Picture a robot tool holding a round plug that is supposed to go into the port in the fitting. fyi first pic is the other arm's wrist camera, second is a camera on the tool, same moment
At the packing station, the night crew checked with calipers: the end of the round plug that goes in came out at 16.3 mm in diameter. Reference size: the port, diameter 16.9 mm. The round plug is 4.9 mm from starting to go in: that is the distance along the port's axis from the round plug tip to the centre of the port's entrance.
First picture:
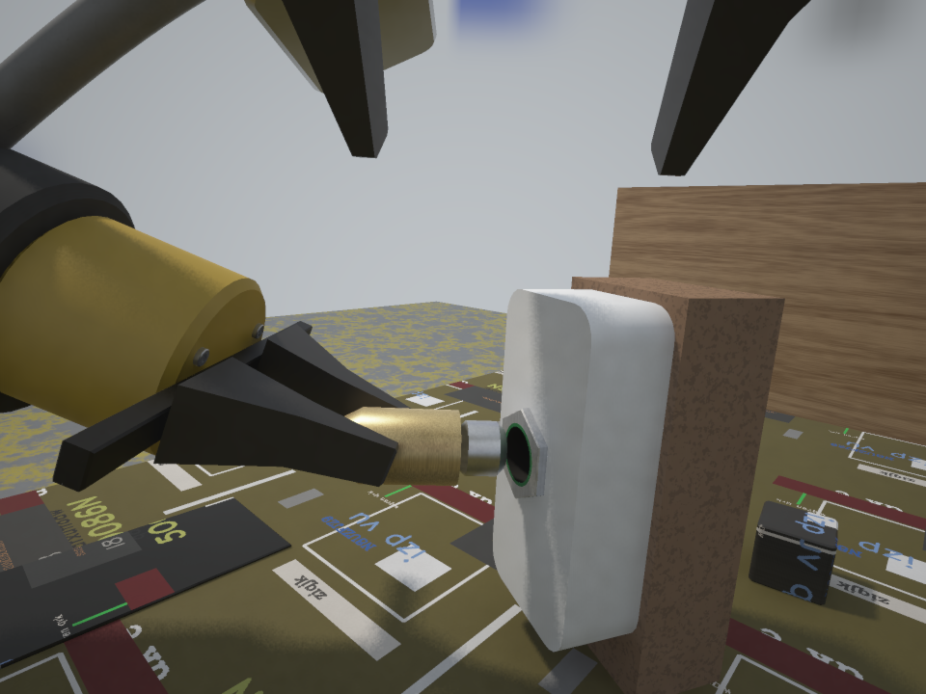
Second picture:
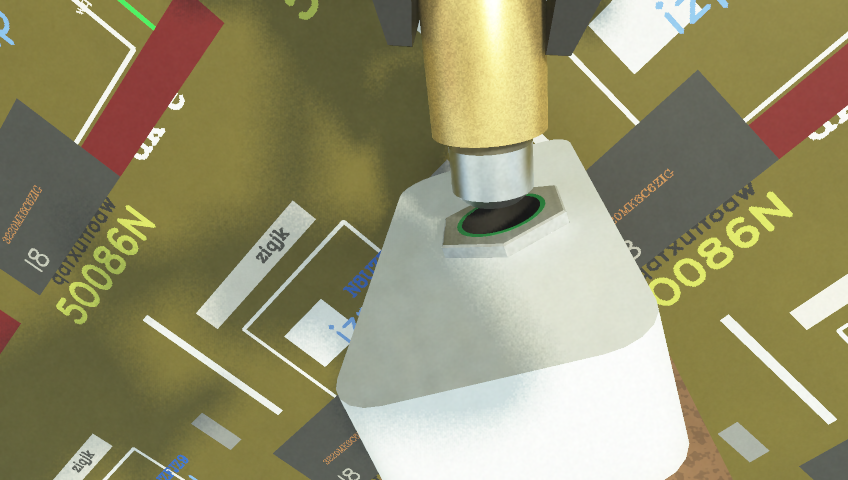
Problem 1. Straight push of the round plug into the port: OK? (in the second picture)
Not yet. Tilt the round plug's tail end 14° left and 3° away from the camera, pivoting on its leading end. Move the round plug 2.3 mm away from the camera. Then push it straight in.
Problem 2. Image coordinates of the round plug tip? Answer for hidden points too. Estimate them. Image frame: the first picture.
(503, 448)
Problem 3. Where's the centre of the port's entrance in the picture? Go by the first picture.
(517, 454)
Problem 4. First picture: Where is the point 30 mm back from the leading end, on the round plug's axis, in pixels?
(402, 446)
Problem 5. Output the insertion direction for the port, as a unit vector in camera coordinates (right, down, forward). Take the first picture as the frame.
[0.94, -0.03, 0.34]
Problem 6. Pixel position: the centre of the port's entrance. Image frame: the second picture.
(500, 214)
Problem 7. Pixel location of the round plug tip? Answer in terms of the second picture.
(493, 197)
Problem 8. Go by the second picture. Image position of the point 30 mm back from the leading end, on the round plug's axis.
(483, 42)
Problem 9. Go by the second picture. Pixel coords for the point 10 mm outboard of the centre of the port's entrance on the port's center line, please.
(486, 170)
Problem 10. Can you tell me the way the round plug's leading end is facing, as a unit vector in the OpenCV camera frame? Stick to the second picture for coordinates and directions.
[0.11, 0.89, 0.44]
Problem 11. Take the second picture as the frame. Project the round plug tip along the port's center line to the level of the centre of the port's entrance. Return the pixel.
(500, 218)
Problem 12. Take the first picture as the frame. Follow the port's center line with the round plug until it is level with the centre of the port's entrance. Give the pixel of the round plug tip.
(518, 447)
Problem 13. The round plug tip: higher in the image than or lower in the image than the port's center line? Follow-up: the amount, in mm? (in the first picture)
higher, 2.1 mm
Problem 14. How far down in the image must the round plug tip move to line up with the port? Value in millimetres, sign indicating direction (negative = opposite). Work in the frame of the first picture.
2.1
